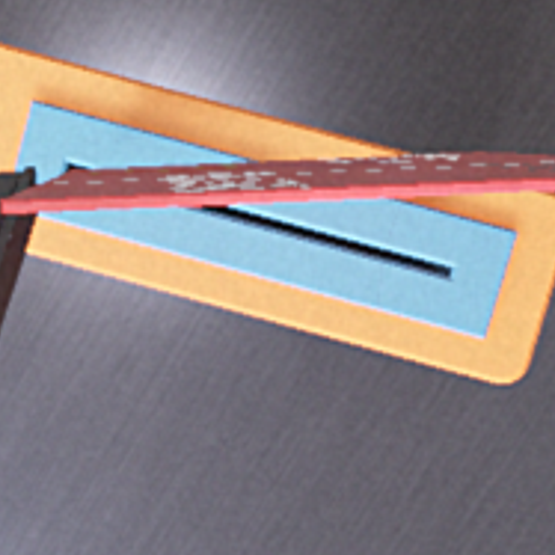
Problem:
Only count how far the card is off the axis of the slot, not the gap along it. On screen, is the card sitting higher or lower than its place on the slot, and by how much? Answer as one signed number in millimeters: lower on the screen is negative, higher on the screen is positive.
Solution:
+7.5 mm
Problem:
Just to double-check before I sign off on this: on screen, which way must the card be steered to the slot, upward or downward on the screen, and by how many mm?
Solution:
Downward, 7.5 mm
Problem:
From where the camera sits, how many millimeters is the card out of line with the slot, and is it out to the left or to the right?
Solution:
2.2 mm, to the right
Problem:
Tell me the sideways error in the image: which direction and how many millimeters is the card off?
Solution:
Right, 2.2 mm
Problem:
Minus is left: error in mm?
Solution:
2.2 mm
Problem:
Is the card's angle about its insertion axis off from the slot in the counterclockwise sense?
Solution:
Yes.
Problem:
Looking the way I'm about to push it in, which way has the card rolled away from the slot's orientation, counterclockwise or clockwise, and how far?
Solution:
Counterclockwise, 18°.
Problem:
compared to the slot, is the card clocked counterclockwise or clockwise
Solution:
counterclockwise
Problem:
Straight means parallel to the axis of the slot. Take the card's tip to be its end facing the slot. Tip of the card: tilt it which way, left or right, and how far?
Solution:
4° to the right
